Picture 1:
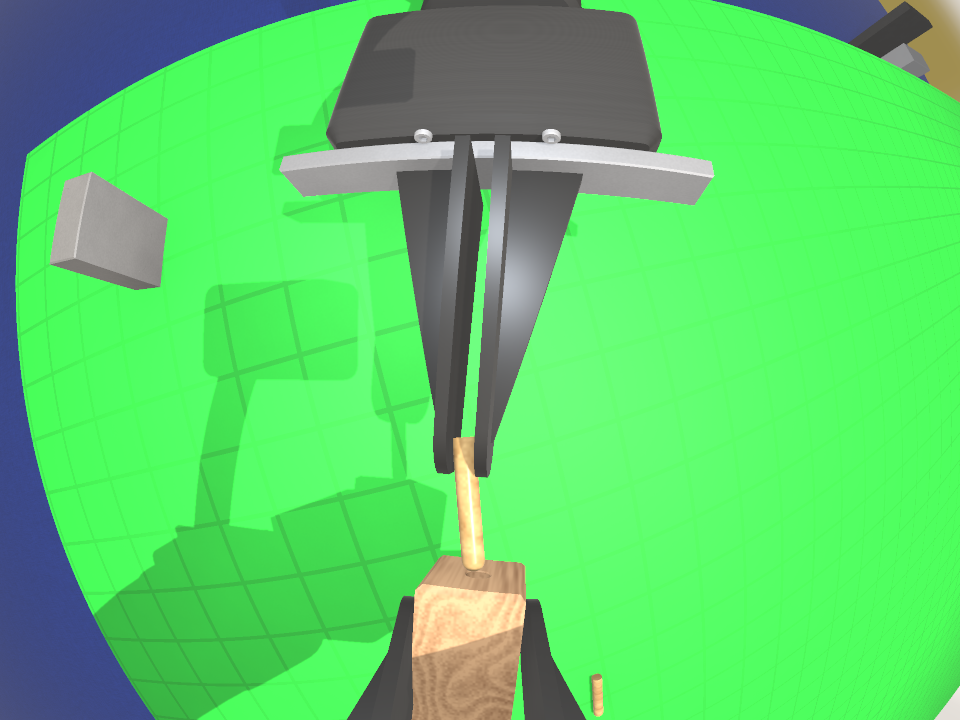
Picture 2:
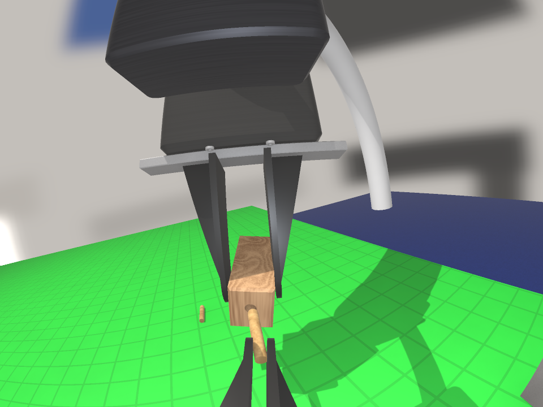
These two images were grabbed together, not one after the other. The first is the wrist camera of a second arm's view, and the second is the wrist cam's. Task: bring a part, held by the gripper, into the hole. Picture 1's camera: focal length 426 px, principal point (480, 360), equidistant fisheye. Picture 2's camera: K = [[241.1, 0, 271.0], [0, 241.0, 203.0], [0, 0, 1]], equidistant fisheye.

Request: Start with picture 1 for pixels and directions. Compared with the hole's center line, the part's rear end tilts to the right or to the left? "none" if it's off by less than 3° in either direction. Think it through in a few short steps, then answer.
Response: Leading end at (474, 570)
30 mm back along its center line: (464, 448)
If it were straight, that would be at (484, 448)
The difference has a component of 19.5 px to the left
At about 4.25 px/mm, that's 19.5 / 4.25 = 4.6 mm
Its rear end leans asin(4.6 / 30) = 9° that way, so its leading end points to the right
Answer: Left
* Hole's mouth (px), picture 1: (478, 574)
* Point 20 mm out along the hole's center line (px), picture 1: (484, 493)
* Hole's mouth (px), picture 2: (250, 308)
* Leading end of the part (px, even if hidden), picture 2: (252, 310)
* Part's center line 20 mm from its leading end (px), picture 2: (257, 338)
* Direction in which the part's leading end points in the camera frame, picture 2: [-0.17, -0.29, 0.94]
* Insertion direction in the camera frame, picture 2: [-0.02, -0.29, 0.96]
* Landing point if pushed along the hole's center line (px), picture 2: (252, 309)
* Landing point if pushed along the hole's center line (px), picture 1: (473, 573)

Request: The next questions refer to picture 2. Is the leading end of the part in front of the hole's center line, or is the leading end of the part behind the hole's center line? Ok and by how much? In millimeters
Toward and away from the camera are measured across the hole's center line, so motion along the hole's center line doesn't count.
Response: 0.4 mm behind
